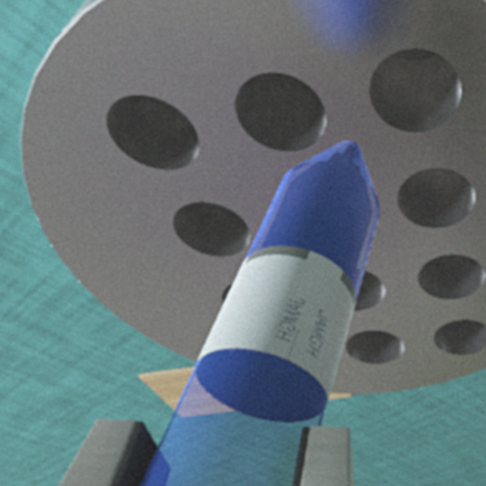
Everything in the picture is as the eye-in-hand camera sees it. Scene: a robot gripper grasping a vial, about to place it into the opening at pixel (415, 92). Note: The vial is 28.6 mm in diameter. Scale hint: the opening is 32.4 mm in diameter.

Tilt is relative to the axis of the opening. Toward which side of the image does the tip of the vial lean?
Right
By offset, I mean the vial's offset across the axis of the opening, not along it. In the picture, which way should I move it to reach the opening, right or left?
right
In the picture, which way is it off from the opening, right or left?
left
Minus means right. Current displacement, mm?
20.5 mm
